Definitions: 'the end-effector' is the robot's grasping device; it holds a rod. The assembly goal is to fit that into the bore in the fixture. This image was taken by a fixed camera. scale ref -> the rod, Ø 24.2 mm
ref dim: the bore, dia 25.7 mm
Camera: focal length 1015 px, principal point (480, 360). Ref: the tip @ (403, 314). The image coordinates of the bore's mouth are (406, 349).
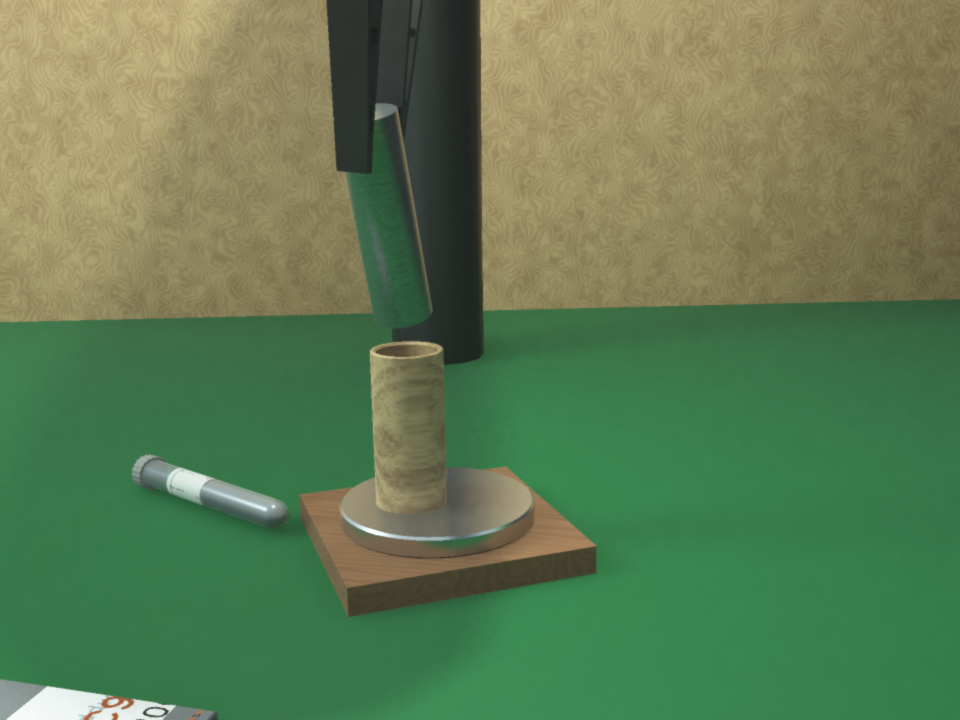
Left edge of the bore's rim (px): (375, 350)
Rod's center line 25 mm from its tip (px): (392, 258)

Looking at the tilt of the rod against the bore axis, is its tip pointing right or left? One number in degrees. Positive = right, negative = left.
8

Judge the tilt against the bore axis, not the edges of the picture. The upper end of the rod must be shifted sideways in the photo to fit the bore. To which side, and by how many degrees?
Right, 8°
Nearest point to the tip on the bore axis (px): (405, 314)

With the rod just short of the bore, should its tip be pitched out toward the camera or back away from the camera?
Out toward the camera

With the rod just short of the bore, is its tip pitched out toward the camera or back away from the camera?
Back away from the camera
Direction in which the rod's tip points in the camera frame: [0.13, 0.86, 0.49]
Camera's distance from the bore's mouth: 42.1 cm
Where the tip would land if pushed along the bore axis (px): (404, 348)
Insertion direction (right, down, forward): [0.01, 0.97, 0.24]
